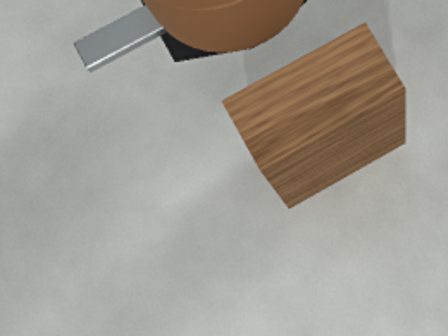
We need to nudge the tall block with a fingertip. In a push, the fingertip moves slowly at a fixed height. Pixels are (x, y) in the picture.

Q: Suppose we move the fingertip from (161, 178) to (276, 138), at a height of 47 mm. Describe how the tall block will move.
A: It slides along with almost no turn.

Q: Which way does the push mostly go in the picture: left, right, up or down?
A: right
